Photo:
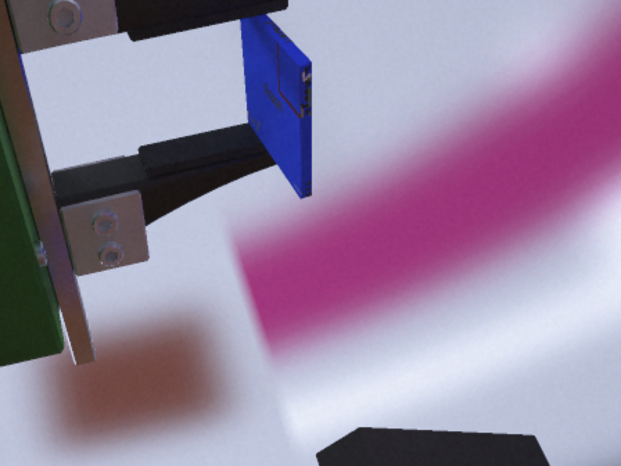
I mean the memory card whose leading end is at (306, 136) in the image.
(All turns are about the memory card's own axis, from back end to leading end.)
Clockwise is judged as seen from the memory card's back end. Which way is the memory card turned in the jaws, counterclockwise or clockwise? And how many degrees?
clockwise, 5°
